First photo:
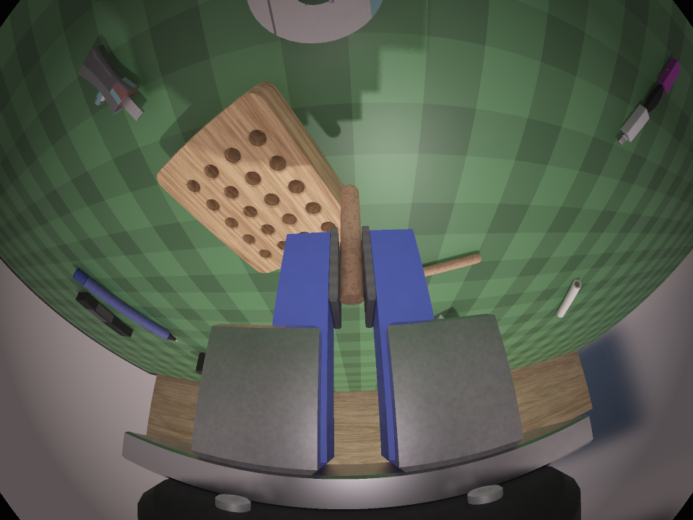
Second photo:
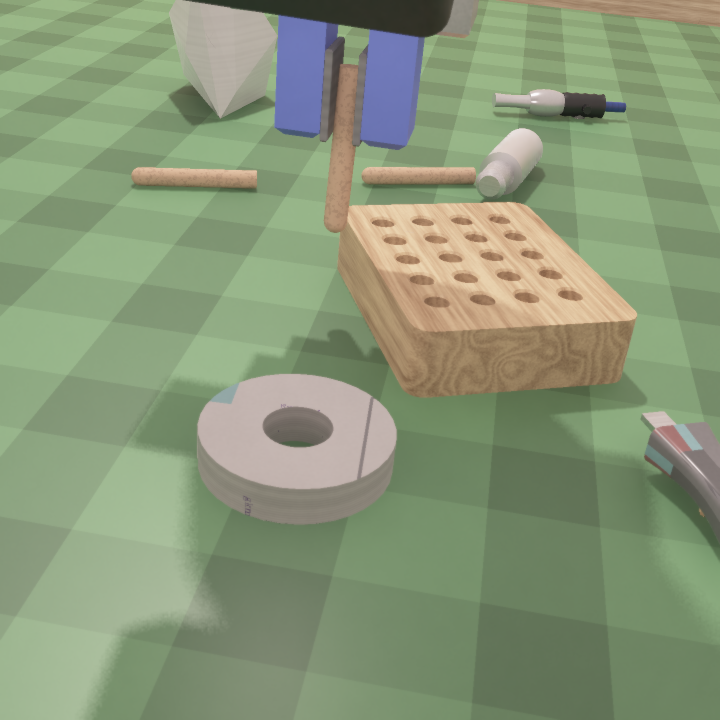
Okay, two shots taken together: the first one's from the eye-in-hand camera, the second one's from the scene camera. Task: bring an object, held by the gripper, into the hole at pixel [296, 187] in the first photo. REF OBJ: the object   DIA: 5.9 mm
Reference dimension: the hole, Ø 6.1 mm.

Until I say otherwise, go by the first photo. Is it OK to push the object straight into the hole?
Not yet. Swing the object's back end 5° toward the viewer, pivoting on its tip. Shift the object 18.4 mm to the left and 5.3 mm away from the viewer. Then slide it straight in.
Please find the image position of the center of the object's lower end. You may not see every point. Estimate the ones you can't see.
x=349, y=187
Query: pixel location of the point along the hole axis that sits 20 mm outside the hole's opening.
x=288, y=225
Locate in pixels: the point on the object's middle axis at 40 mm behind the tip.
x=351, y=298
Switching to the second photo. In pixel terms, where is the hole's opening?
x=408, y=258
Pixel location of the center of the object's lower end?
x=334, y=232
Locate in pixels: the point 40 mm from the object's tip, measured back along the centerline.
x=352, y=68
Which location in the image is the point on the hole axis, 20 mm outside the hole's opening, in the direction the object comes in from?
x=417, y=183
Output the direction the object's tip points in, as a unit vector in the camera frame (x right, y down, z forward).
[-0.12, 0.89, 0.44]
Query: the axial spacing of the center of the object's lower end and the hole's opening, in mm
4.9 mm
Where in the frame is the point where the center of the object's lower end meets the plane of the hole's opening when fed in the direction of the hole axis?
x=332, y=250
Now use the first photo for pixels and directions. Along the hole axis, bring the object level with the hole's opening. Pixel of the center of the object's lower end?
x=349, y=179
